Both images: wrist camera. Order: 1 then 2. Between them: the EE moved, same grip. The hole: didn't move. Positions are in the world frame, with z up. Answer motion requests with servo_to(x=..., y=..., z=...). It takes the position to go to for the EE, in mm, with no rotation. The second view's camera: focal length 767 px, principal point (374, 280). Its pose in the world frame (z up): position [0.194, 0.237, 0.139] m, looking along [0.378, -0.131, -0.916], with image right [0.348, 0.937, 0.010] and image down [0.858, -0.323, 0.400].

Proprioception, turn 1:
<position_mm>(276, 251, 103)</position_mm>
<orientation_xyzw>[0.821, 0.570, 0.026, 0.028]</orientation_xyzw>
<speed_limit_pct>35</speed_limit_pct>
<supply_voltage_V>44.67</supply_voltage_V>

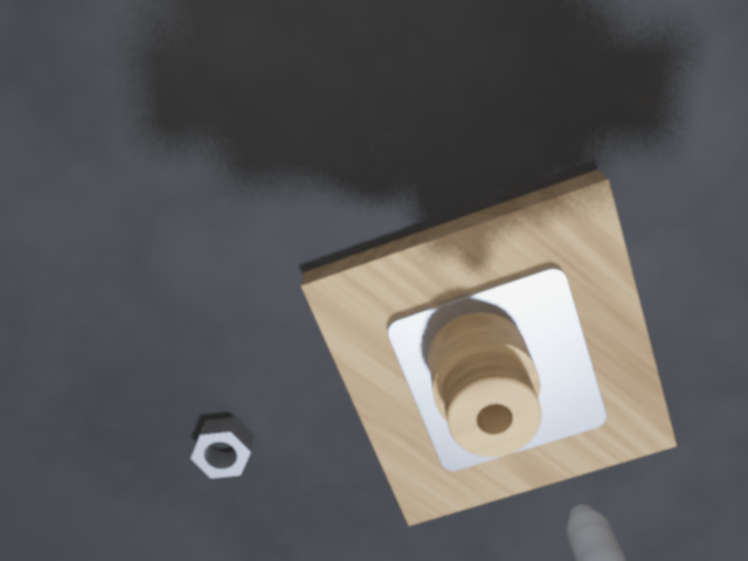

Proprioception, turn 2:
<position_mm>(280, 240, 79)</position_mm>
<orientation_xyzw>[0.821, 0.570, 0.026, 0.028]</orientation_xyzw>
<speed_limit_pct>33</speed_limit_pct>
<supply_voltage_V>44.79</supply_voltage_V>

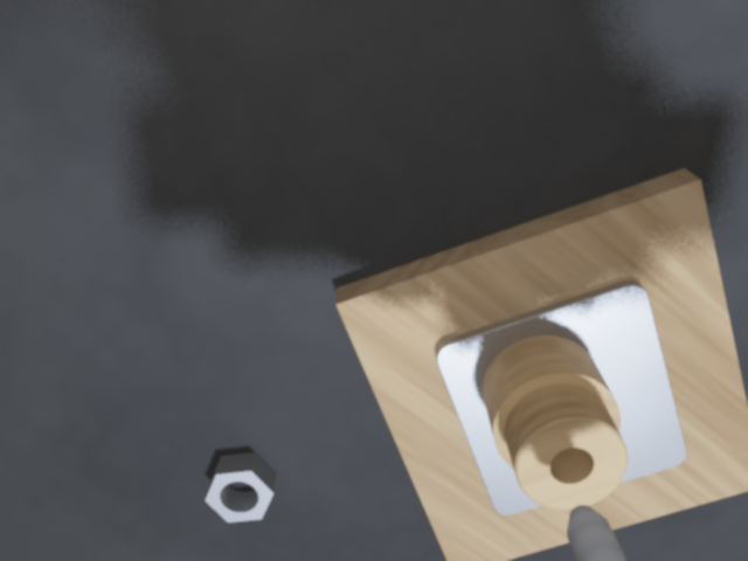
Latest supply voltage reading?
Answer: 44.79 V
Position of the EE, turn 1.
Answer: (276, 251, 103)
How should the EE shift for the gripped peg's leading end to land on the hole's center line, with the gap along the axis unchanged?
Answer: servo_to(x=279, y=241, z=79)
